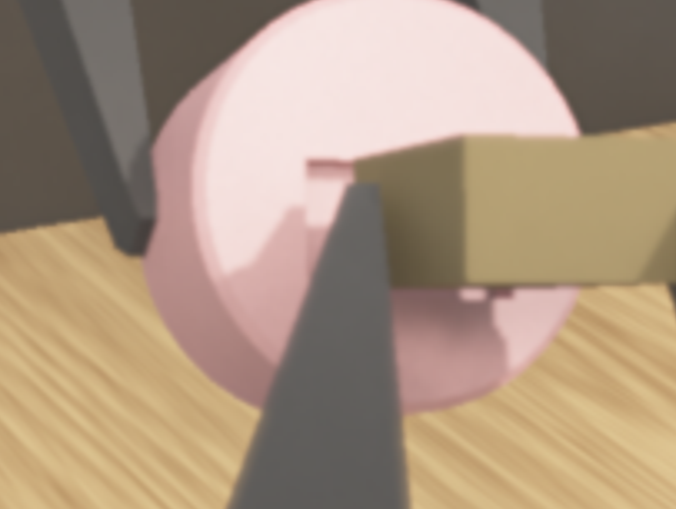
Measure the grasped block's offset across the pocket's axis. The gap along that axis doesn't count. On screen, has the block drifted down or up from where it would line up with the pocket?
Down
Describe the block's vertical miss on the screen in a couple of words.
Too far down
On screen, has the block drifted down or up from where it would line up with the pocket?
Down
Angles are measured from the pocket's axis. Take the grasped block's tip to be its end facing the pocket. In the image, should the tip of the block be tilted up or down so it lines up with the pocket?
down
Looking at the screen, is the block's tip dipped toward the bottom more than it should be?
No
